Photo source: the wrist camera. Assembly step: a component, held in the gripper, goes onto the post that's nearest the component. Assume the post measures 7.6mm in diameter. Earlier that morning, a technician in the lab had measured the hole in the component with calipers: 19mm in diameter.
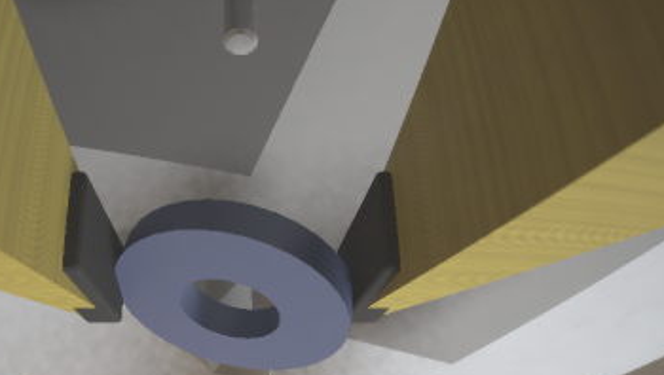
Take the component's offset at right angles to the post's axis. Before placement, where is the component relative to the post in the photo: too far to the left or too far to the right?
It's too far to the left.

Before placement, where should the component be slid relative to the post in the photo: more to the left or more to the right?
It should be slid more to the right.

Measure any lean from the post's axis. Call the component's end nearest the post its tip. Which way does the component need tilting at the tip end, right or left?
Left

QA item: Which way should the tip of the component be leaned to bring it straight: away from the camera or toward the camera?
The tip should be leaned 3.0° toward the camera.

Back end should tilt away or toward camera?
away

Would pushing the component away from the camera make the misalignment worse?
Yes
